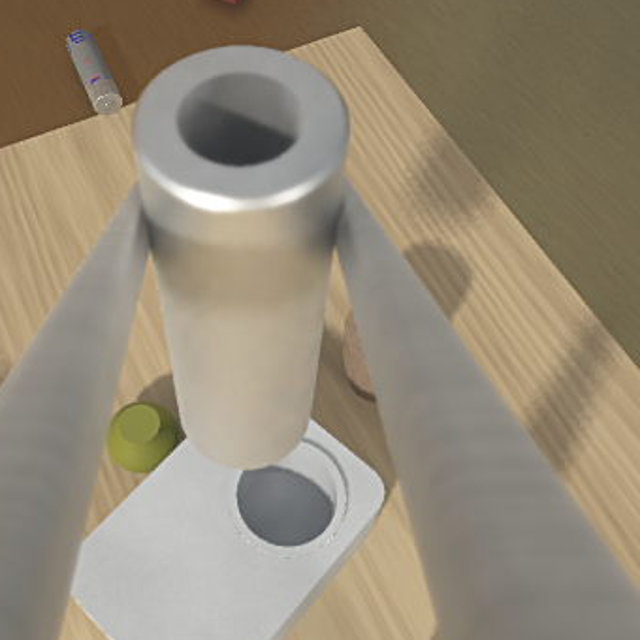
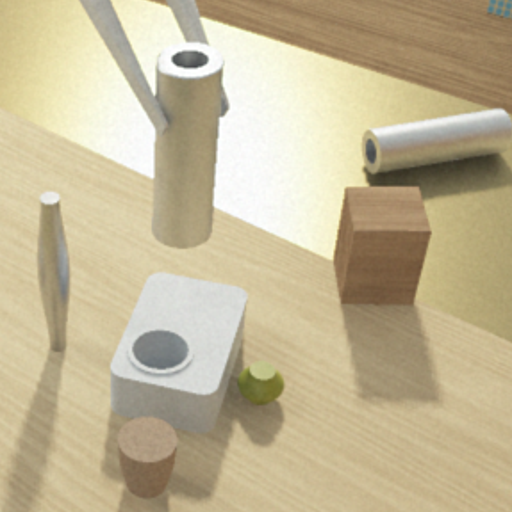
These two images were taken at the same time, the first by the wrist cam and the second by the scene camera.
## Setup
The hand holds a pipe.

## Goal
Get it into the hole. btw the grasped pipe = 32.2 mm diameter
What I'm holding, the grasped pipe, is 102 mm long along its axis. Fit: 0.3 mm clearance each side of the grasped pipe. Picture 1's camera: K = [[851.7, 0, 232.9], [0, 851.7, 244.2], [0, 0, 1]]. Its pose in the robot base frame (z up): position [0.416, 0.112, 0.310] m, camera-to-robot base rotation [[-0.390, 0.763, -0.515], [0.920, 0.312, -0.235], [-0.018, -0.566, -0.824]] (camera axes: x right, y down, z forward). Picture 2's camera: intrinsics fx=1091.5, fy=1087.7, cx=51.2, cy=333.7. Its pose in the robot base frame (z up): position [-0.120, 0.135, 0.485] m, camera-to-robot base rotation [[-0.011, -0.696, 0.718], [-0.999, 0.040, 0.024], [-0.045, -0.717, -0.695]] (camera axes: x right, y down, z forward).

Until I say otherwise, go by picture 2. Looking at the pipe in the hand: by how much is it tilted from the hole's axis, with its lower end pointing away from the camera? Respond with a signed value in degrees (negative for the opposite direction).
0.0
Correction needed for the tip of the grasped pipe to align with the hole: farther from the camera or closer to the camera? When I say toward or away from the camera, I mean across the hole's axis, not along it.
closer
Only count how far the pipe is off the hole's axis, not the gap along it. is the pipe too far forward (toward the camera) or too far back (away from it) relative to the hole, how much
too far back, 10.2 mm
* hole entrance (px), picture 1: (286, 495)
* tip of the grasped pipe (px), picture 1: (245, 405)
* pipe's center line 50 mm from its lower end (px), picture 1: (243, 301)
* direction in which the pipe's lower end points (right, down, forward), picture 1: [0.02, 0.57, 0.82]
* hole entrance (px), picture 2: (160, 349)
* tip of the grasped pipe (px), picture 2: (181, 229)
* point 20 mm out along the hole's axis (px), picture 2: (161, 324)
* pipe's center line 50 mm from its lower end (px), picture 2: (185, 151)
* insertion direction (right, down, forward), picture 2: [0.05, 0.72, 0.70]
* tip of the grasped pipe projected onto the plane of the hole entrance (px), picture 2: (176, 337)
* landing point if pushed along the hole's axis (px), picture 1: (246, 508)
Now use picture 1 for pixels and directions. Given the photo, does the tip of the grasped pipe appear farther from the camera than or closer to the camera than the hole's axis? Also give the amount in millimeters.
closer, 5.2 mm
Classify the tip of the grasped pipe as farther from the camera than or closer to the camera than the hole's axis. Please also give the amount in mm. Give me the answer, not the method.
closer, 5.2 mm
